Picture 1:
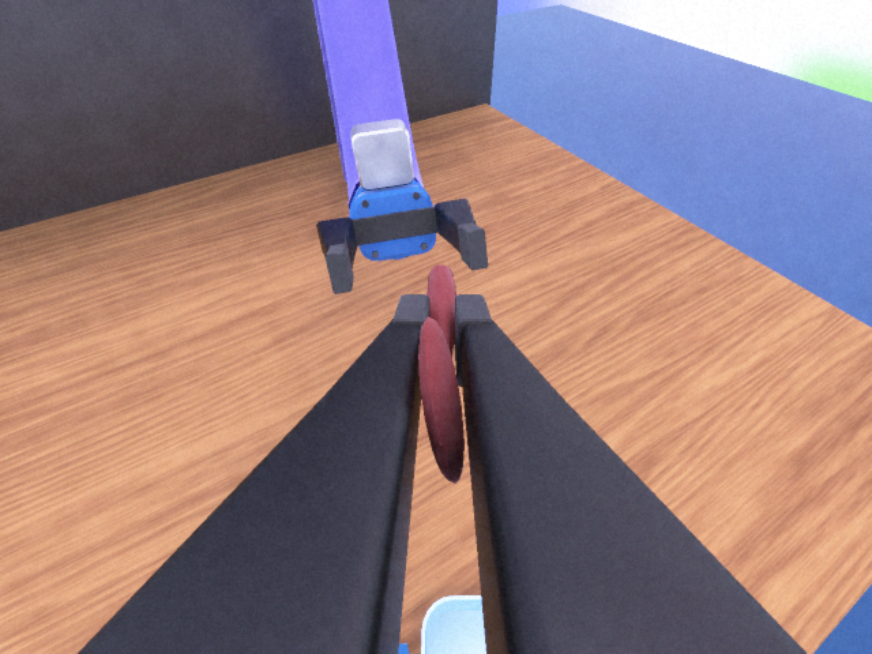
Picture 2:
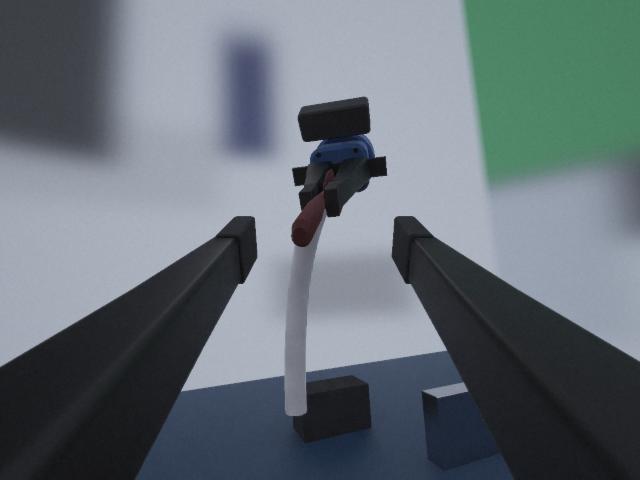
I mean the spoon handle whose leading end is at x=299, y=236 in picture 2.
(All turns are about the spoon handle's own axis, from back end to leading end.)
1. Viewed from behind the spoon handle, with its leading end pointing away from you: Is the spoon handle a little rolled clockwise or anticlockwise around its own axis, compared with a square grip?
anticlockwise

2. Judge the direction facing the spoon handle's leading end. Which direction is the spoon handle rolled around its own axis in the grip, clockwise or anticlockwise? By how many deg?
clockwise, 13 deg

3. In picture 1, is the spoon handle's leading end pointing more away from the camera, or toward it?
away

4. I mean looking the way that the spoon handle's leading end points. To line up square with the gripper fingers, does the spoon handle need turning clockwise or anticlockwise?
clockwise

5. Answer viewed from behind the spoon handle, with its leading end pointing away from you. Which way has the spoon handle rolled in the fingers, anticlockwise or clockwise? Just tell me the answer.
anticlockwise
